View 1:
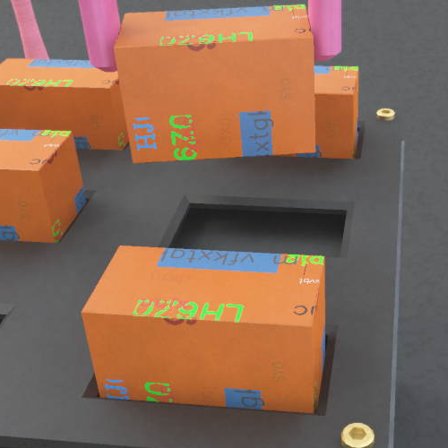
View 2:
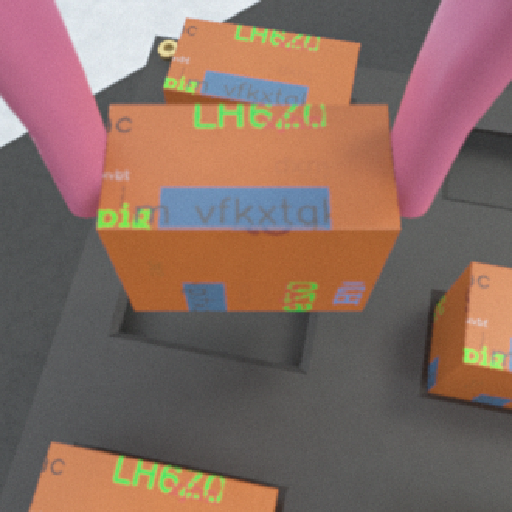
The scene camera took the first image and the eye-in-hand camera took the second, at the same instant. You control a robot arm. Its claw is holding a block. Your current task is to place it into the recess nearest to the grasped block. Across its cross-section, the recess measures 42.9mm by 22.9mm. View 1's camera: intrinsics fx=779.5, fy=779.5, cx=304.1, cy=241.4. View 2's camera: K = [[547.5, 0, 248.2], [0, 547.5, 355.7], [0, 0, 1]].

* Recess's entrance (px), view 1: [260, 224]
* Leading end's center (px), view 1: [225, 136]
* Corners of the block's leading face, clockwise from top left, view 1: [141, 122], [307, 112], [315, 153], [133, 164]
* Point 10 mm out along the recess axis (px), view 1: [258, 190]
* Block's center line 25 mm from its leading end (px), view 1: [215, 36]
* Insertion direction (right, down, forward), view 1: [0.02, 0.84, 0.55]
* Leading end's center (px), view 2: [248, 259]
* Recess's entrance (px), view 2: [218, 302]
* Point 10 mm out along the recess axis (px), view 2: [216, 283]
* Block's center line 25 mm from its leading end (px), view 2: [248, 174]
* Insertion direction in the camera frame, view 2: [0.00, 0.31, 0.95]
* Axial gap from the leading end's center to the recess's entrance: 24.1 mm
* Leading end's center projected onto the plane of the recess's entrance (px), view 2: [249, 308]
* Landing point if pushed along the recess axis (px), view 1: [232, 222]
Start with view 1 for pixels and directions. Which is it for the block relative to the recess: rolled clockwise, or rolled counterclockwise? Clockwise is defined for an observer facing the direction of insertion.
Counterclockwise
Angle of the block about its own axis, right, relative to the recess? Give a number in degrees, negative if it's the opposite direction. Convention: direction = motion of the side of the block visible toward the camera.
+12
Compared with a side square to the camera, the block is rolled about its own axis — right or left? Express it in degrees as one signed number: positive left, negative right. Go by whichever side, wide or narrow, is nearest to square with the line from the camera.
+3
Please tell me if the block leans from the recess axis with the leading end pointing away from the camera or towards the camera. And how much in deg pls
Away, 1°
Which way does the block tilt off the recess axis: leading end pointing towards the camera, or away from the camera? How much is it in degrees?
Away, 1°
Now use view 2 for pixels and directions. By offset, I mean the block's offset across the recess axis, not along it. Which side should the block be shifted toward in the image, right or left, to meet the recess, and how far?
Left, 7.0 mm
